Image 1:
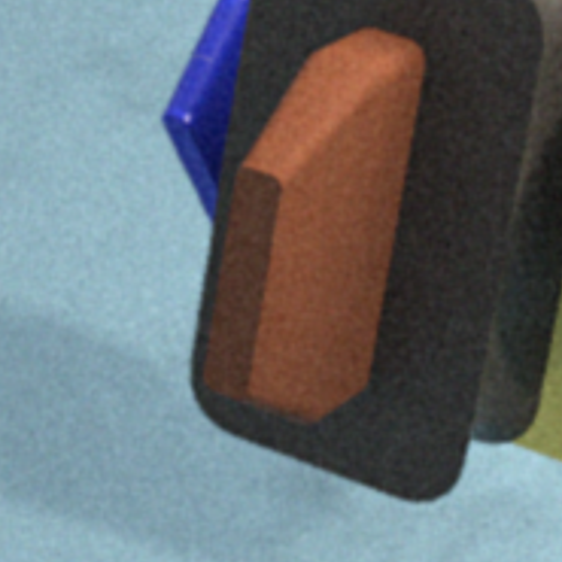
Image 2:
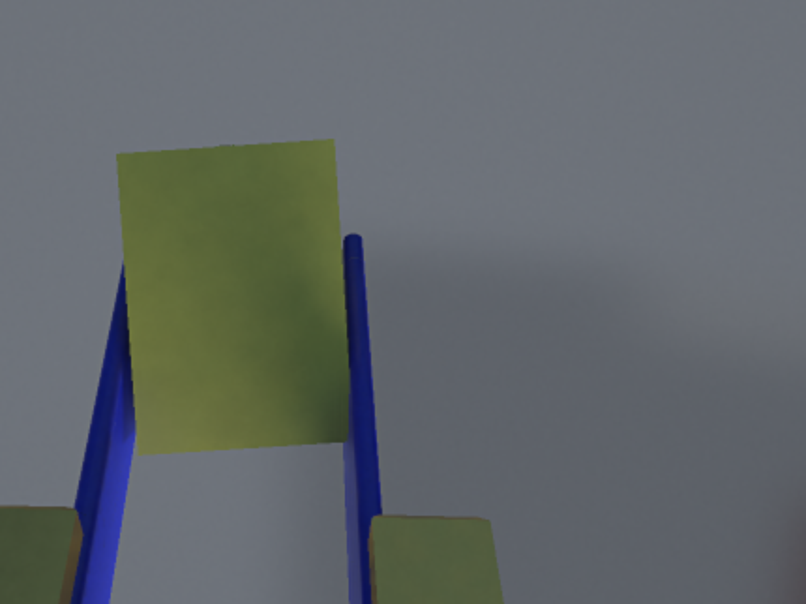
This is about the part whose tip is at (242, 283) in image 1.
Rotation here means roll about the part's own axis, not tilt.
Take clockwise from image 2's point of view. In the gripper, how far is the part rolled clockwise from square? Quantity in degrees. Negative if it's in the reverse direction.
-5

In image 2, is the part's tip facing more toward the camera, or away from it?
away
